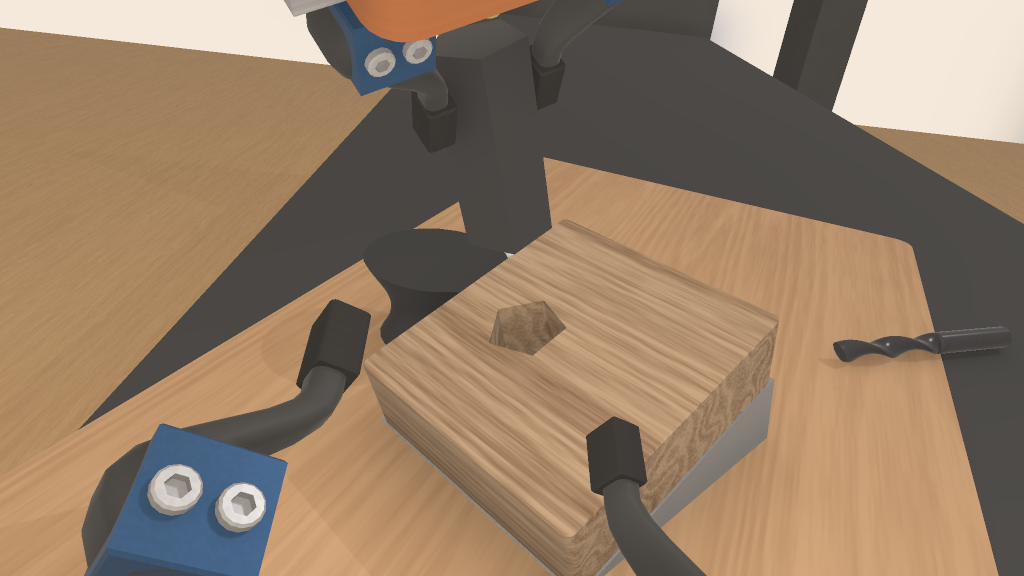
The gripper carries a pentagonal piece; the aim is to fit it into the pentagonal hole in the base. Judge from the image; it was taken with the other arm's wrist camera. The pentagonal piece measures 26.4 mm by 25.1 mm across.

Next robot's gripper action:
It's lined up and straight, so slide it straight in.
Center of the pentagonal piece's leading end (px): x=508, y=228
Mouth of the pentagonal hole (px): x=525, y=326
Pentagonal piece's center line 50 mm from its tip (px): x=481, y=77
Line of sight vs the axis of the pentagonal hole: 46°
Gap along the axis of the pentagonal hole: 43 mm
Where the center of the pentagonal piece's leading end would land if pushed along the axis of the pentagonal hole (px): x=525, y=326
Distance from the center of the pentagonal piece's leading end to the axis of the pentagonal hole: 0 mm
